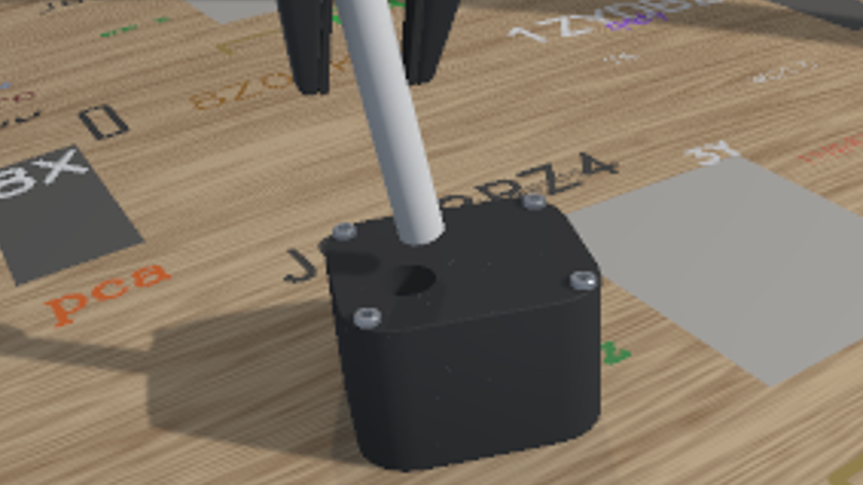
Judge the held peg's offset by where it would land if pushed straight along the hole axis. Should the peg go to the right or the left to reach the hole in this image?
The left
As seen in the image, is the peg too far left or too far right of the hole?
Too far right
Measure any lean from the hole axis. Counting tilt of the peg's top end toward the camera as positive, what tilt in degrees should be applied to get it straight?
-3°
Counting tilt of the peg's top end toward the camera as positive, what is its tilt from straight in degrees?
3°
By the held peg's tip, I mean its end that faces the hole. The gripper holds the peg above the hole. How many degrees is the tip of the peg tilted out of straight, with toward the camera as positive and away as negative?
-3°
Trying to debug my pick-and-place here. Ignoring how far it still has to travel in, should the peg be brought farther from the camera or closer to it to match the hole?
Closer
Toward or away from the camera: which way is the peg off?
Away from the camera
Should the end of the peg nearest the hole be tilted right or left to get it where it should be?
left
